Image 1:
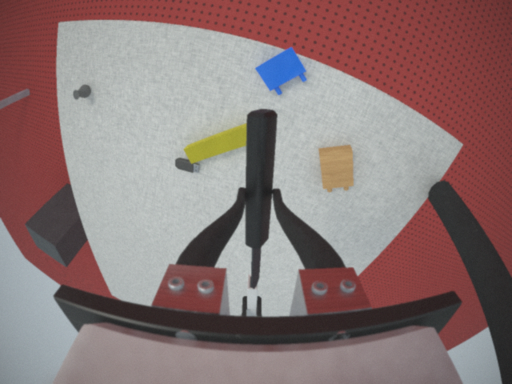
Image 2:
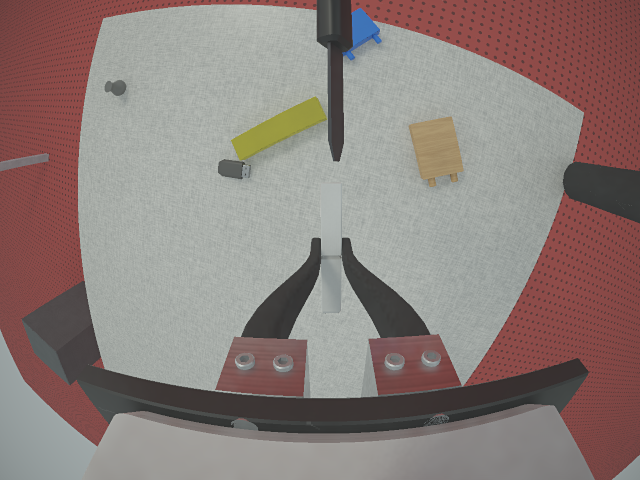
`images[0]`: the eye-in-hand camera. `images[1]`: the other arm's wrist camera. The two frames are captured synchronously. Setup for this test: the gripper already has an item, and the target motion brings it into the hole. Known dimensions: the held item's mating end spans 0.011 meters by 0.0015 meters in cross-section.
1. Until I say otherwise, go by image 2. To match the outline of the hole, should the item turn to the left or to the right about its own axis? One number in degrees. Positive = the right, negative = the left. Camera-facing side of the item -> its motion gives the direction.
31

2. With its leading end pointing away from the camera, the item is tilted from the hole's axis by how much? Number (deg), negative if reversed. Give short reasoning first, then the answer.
Leading end at (336, 161)
50 mm back along its center line: (335, 49)
If it were straight, that would be at (334, 51)
The difference has a component of 2.0 px nearer to the camera
At about 1.0 px/mm, that's 2.0 / 1.0 = 2.0 mm
Its tail end leans asin(2.0 / 50) = 2° that way, so its leading end points further from the camera
So: 2

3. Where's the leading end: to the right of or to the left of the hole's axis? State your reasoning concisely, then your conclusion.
Leading end at (336, 161), hole at (330, 183)
Gap along the axis ≈ 8.6 mm
Pushed straight in, it lands at (336, 182)
Its miss has a component of 5.8 px to the right
Scale that way ≈ 2.31 px/mm
Offset = 5.8 / 2.31 = 2.5 mm
So: right

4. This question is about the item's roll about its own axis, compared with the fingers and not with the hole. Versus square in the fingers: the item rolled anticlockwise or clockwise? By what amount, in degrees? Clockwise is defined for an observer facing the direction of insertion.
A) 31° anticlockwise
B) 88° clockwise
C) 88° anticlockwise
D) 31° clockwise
D

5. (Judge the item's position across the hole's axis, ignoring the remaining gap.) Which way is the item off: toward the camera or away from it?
Toward the camera, 14.1 mm.

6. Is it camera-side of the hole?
Yes.
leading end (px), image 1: (254, 287)
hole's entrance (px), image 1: (252, 281)
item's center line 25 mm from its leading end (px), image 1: (255, 267)
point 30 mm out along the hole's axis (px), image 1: (253, 257)
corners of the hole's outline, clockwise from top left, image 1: (250, 275), (254, 276), (254, 287), (249, 287)
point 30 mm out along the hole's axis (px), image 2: (330, 119)
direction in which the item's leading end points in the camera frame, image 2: [0.00, 0.98, 0.21]
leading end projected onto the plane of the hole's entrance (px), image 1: (254, 293)

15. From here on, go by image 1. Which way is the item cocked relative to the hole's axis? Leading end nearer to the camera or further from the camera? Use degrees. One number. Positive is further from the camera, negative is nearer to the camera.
2

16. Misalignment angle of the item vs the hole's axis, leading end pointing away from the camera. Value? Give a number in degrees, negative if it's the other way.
2
